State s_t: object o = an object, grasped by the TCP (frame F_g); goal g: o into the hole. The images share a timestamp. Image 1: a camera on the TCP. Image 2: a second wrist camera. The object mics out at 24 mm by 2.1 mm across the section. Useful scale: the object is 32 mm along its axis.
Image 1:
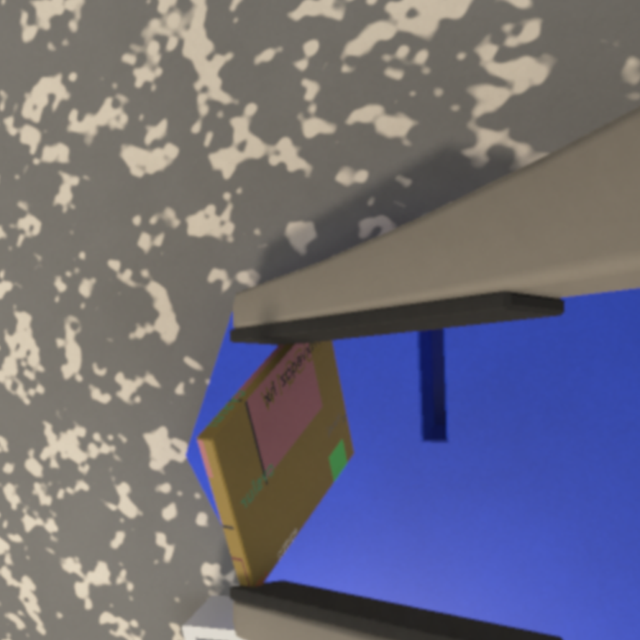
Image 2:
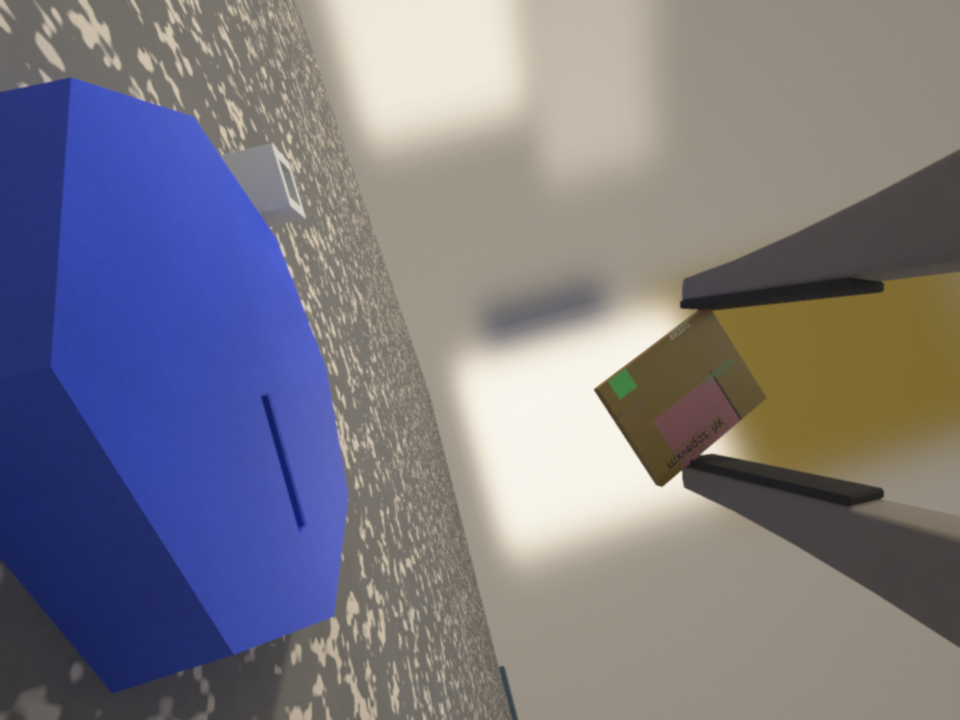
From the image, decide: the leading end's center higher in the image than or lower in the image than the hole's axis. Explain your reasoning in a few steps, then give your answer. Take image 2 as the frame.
Leading end at [627, 438], hole at [284, 461]
Gap along the axis ≈ 65.3 mm
Pushed straight in, it lands at [306, 535]
Its miss has a component of 76.8 px down in the image
Scale that way ≈ 5.38 px/mm
Offset = 76.8 / 5.38 = 14.3 mm
=> Lower
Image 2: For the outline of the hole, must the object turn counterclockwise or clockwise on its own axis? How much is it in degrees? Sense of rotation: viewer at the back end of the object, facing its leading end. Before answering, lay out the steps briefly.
Across its leading end, its midline runs from [594, 389] to [658, 487]
Matched to the hole, that would run from [594, 389] to [658, 487]
So it's rolled about 0°
=> 0°
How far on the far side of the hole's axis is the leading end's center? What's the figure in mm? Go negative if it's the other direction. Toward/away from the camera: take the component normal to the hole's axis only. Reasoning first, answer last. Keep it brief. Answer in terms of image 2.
Image 2: leading end at [627, 438], hole at [284, 461]
Image 1: leading end at [333, 383], hole at [432, 380]
Let g be the gap along the axis, d the offset away from image 2's camera, and s the offset downward in image 2
s ≈ 14.3 mm
In image 2 it looks 62.3 mm out along the axis: 0.94 g + 0.33 d - 0.03 s = 62.3
In image 1 it looks -9.4 mm across the axis (right is positive): -0.89 d - 0.45 s = -9.4
Solving: g = 65.6 mm, d = 3.3 mm
=> 3.3
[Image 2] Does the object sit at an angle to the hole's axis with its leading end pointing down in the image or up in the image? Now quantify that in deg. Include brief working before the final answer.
Leading end at [627, 438]
30 mm back along its center line: [728, 356]
If it were straight, that would be at [761, 397]
The difference has a component of 48.6 px up in the image
At about 4.82 px/mm, that's 48.6 / 4.82 = 10.1 mm
Its back end leans asin(10.1 / 30) = 20° that way, so its leading end points down in the image
=> Down, 20°
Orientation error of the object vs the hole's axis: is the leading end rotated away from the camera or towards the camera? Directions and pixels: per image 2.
Towards
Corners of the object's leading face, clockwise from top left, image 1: [310, 308], [326, 308], [355, 452], [340, 451]
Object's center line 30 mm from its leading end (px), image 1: [234, 509]
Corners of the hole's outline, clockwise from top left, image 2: [261, 396], [269, 394], [306, 524], [299, 532]
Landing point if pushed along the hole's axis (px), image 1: [425, 309]
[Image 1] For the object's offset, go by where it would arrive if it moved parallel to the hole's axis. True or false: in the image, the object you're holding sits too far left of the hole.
True
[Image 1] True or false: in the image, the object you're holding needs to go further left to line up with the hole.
False
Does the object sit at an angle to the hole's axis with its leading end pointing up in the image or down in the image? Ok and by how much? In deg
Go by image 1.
Up, 20°
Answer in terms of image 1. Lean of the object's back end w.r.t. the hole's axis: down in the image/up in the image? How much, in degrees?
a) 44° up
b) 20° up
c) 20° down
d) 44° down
c
